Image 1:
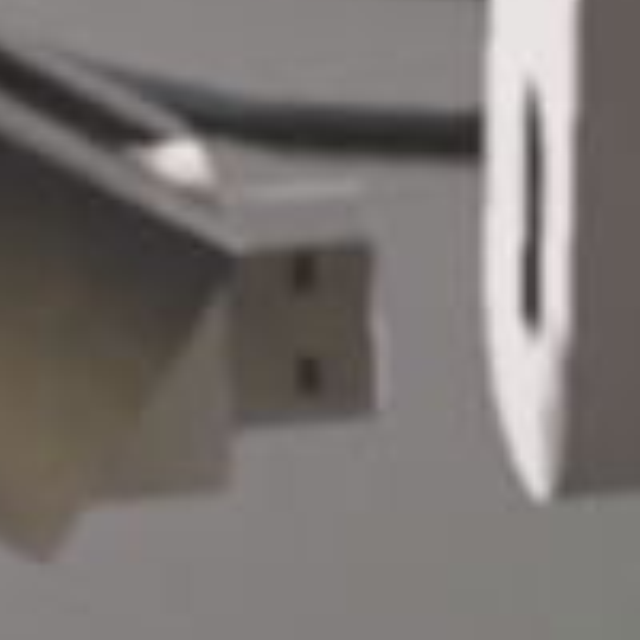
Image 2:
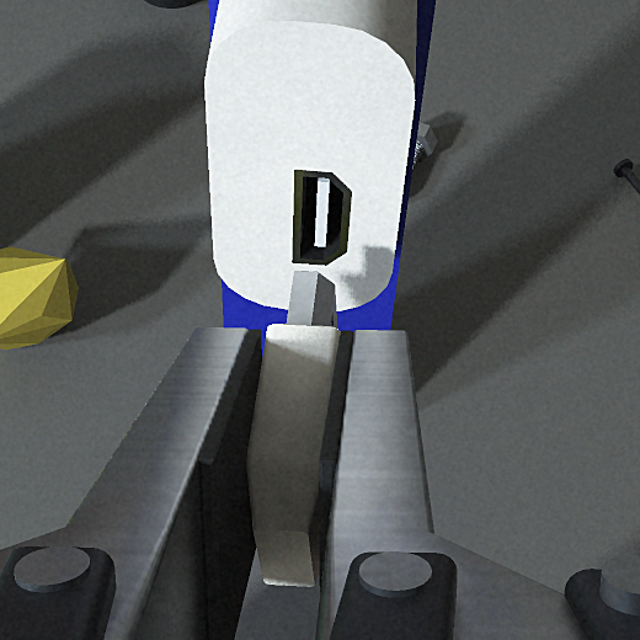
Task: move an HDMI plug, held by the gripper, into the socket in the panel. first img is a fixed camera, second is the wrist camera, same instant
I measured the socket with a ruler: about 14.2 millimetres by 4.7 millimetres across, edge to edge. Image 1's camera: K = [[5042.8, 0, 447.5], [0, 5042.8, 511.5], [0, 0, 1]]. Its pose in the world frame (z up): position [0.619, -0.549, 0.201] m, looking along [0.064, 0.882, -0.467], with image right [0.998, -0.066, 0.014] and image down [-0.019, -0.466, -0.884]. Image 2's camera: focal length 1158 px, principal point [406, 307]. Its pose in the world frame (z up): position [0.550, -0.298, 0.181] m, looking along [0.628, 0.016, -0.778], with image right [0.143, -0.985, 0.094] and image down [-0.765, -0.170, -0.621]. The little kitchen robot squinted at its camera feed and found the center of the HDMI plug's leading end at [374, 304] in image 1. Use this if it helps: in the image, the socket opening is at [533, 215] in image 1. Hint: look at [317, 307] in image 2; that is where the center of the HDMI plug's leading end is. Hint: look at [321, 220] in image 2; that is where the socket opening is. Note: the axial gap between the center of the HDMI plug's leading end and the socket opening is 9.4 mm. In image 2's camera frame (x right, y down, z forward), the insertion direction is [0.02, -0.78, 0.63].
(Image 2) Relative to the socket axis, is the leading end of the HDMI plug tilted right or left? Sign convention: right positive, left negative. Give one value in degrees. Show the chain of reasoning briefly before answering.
Leading end at [317, 307]
30 mm back along its center line: [286, 545]
If it were straight, that would be at [297, 541]
The difference has a component of 10.2 px left
At about 9.99 px/mm, that's 10.2 / 9.99 = 1.0 mm
Its tail end leans asin(1.0 / 30) = 2° that way, so its leading end points right
Final answer: 2
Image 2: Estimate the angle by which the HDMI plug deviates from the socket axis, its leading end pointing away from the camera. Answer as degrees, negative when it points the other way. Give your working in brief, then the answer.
Leading end at [317, 307]
30 mm back along its center line: [286, 545]
If it were straight, that would be at [297, 541]
The difference has a component of 5.0 px away from the camera
At about 4.61 px/mm, that's 5.0 / 4.61 = 1.1 mm
Its tail end leans asin(1.1 / 30) = 2° that way, so its leading end points toward the camera
Final answer: -2
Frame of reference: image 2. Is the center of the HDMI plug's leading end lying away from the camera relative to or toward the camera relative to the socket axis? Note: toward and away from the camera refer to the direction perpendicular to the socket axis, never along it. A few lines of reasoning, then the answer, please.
Image 2: leading end at [317, 307], socket at [321, 220]
Image 1: leading end at [374, 304], socket at [533, 215]
Let g be the gap along the axis, d the offset away from image 2's camera, and s the offset to the right in image 2
s ≈ 0.4 mm
In image 2 it looks 10.1 mm out along the axis: 0.73 g + 0.68 d = 10.1
In image 1 it looks 4.5 mm across the axis (down is positive): 0.9 d + 0.44 s = 4.5
Solving: g = 9.4 mm, d = 4.8 mm
Final answer: Away
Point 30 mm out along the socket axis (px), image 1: [16, 250]
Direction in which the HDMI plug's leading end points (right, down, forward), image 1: [0.99, -0.09, 0.13]
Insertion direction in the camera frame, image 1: [0.98, -0.08, 0.17]
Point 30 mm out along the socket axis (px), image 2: [302, 435]
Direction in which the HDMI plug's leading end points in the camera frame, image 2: [0.06, -0.80, 0.60]
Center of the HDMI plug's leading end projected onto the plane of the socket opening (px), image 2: [322, 247]
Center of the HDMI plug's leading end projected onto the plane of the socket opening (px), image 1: [533, 292]
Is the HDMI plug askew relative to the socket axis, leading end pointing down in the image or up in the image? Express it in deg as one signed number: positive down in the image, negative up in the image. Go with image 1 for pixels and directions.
-1
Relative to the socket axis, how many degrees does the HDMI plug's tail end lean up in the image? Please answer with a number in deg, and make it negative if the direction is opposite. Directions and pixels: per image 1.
-1
